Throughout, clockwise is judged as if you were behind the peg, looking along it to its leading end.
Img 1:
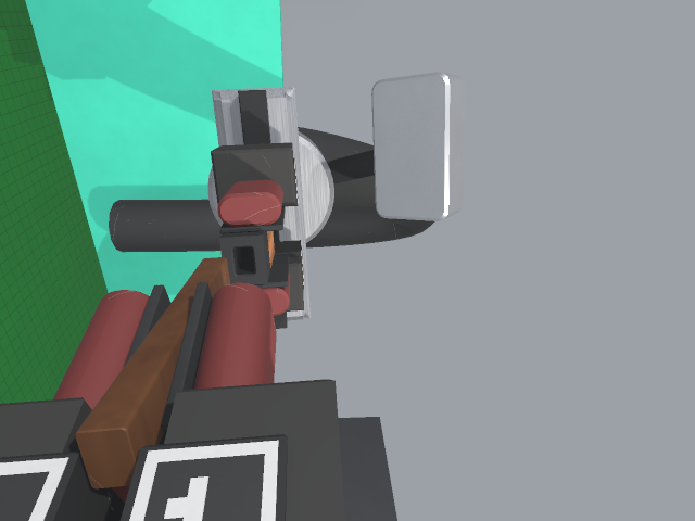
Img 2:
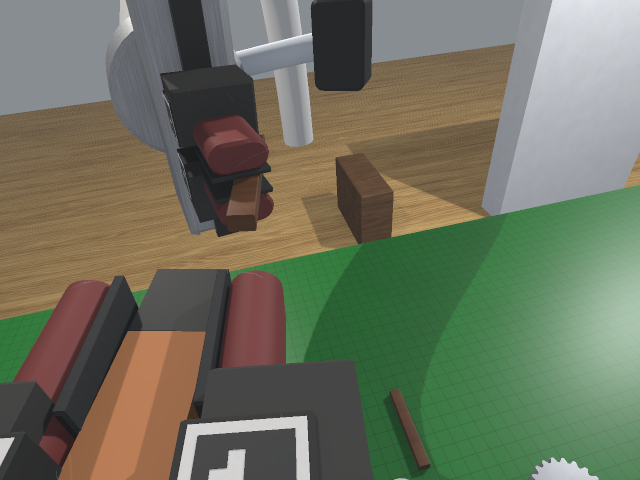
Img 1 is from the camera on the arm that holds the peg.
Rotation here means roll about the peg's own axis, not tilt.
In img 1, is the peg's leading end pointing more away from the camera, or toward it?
Away
